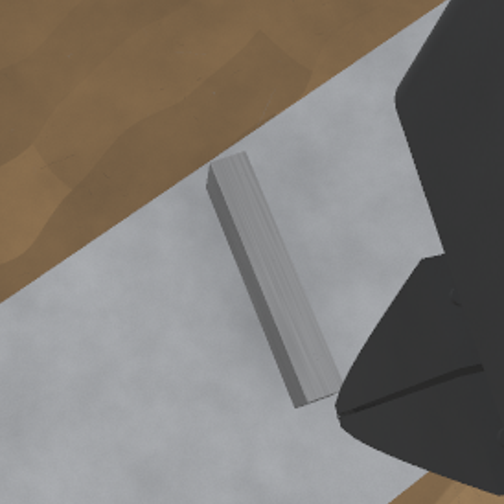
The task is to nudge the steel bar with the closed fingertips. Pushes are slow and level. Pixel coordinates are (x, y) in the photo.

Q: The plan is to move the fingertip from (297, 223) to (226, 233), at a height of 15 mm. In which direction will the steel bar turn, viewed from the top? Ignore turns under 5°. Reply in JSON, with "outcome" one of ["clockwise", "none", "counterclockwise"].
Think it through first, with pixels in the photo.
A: In the photo, it goes mostly left.
The center of mass is at (270, 280).
The push's line passes above the center of mass.
Pushing left, above the center of mass, turns it counterclockwise.
Answer: {"outcome": "counterclockwise"}
